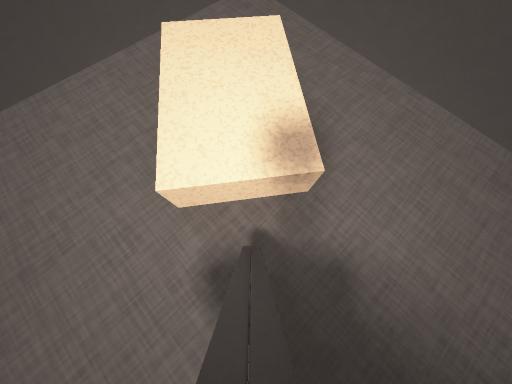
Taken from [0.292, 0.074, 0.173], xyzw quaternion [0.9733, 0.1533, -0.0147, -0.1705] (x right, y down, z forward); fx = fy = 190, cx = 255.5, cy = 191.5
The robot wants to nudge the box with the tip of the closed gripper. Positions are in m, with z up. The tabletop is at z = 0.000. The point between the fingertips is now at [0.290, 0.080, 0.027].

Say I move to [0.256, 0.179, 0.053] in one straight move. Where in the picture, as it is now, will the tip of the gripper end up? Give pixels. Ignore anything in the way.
[249, 110]

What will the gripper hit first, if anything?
The box

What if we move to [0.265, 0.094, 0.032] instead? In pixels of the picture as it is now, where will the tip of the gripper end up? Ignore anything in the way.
[226, 220]
